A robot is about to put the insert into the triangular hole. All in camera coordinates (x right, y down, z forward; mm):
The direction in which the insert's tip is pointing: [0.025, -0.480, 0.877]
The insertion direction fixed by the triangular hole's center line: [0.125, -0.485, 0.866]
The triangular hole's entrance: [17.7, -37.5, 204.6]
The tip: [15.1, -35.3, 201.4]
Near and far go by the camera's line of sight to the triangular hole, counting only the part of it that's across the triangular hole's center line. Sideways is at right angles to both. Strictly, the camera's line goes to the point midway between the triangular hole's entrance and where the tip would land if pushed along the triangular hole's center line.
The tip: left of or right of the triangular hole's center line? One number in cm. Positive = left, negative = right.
+0.20
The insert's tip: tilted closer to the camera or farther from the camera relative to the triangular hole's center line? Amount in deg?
farther, 1°
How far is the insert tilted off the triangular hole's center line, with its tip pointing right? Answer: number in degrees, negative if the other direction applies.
-6
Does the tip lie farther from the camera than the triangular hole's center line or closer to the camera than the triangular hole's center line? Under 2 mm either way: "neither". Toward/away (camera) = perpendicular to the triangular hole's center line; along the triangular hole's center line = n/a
neither
